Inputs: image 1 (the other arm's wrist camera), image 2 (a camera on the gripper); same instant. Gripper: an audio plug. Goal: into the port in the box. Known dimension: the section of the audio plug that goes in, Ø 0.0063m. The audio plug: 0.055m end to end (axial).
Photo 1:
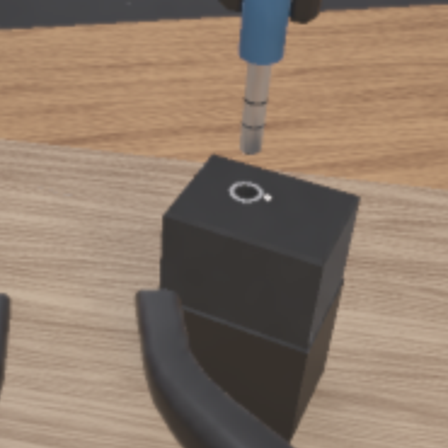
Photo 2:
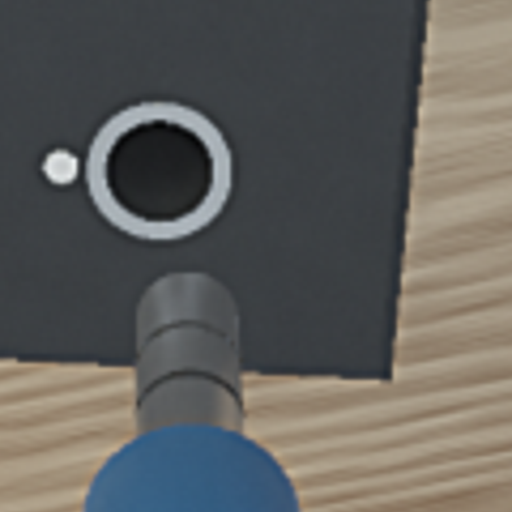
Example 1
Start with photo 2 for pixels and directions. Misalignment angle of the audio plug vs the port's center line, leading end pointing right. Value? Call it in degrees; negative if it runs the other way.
0
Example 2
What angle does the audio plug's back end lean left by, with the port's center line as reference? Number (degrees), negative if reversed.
0
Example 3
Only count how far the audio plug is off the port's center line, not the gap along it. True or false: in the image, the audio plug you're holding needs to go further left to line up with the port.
True
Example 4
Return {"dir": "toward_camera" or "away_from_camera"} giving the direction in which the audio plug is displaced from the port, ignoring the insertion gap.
{"dir": "away_from_camera"}
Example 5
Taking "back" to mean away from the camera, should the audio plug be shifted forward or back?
forward
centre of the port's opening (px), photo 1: (246, 192)
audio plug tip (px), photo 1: (250, 150)
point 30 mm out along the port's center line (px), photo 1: (257, 98)
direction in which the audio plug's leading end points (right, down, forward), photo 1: [-0.01, 0.76, 0.65]
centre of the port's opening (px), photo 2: (159, 171)
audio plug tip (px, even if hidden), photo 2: (187, 313)
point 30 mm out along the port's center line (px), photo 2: (159, 359)
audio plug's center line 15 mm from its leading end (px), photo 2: (189, 409)
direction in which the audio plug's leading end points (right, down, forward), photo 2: [-0.07, -0.42, 0.90]
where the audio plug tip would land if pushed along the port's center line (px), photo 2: (185, 255)
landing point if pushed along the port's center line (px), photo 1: (246, 179)
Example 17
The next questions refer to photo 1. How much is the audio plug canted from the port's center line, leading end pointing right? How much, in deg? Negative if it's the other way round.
0
